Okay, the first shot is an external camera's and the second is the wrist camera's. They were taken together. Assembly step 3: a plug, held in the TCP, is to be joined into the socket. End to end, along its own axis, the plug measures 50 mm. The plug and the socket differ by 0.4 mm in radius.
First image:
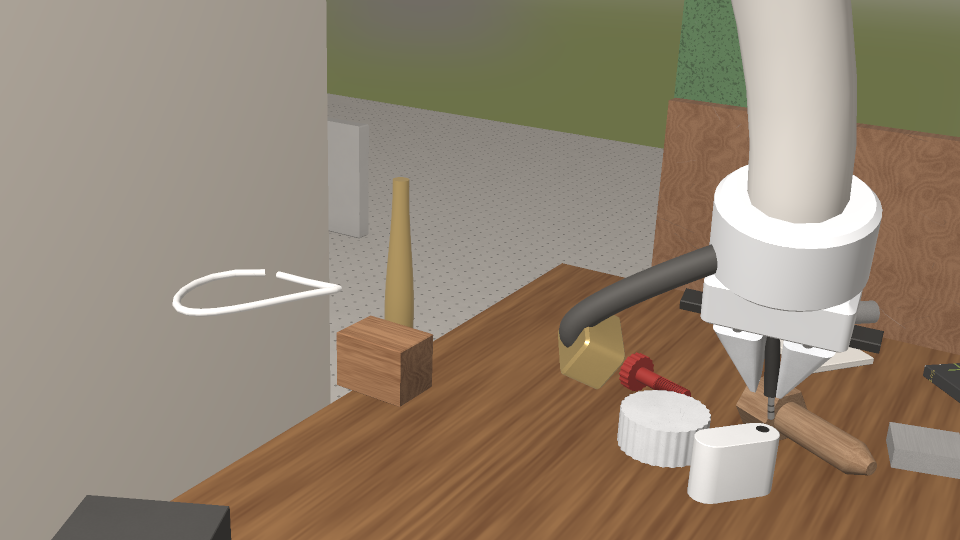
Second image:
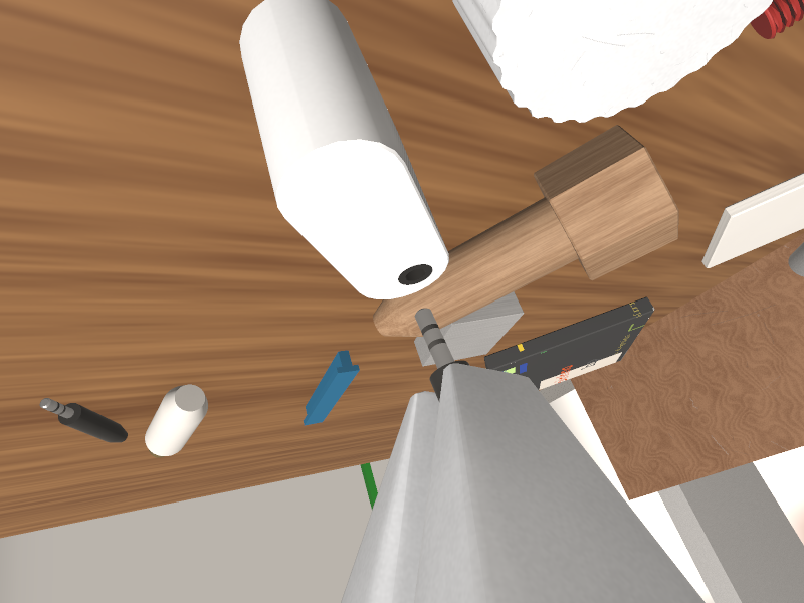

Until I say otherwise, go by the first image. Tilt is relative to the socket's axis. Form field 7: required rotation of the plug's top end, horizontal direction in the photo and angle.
Right, 6°

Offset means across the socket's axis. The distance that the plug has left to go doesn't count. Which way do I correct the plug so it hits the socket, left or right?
left

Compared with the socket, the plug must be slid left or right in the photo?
Left

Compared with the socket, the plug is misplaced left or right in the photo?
Right
